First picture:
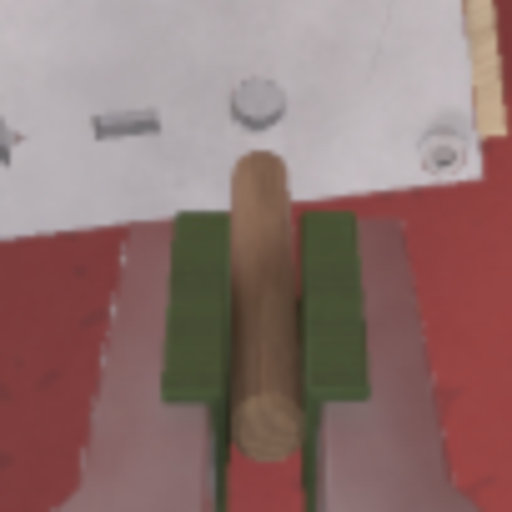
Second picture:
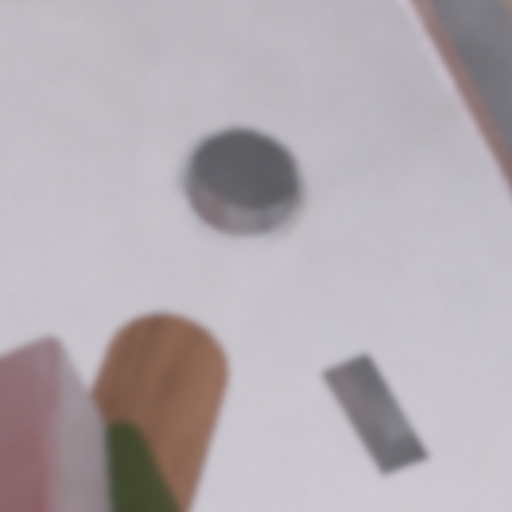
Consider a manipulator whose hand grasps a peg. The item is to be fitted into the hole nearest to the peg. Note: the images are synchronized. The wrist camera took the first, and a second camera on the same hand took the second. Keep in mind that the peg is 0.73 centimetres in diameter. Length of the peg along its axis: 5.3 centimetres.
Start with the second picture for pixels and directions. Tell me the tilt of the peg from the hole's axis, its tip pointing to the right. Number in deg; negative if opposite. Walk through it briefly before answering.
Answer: Tip at (169, 360)
10 mm back along its center line: (138, 452)
If it were straight, that would be at (139, 455)
The difference has a component of 1.1 px to the left
At about 18.5 px/mm, that's 1.1 / 18.5 = 0.1 mm
Its back end leans asin(0.1 / 10) = 1° that way, so its tip points to the right
So: +1
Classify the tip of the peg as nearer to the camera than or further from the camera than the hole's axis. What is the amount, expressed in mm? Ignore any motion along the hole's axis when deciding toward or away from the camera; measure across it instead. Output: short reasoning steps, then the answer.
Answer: The second picture: tip at (169, 360), hole at (240, 189)
The first picture: tip at (260, 172), hole at (258, 107)
Let g be the gap along the axis, d the offset away from the second picture's camera, and s the offset to the right in the second picture
s ≈ -0.9 mm
In the second picture it looks 10.5 mm out along the axis: 0.47 g + 0.88 d + 0.01 s = 10.5
In the first picture it looks 8.2 mm out along the axis: 0.41 g - 0.56 d + 0.72 s = 8.2
Solving: g = 21.9 mm, d = 0.2 mm
So: further, 0.2 mm
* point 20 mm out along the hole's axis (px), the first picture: (257, 172)
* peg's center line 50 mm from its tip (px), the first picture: (267, 417)
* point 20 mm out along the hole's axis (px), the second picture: (191, 344)
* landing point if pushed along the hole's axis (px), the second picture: (225, 188)
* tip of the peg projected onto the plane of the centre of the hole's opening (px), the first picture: (260, 101)
